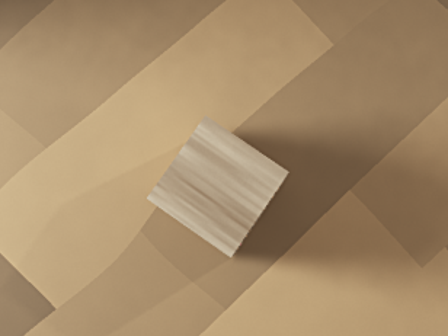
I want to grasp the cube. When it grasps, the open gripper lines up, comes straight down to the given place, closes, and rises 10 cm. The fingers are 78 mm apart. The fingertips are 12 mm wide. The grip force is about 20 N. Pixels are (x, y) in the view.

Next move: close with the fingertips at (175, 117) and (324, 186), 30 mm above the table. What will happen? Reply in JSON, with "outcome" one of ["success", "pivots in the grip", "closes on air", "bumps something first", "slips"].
{"outcome": "success"}
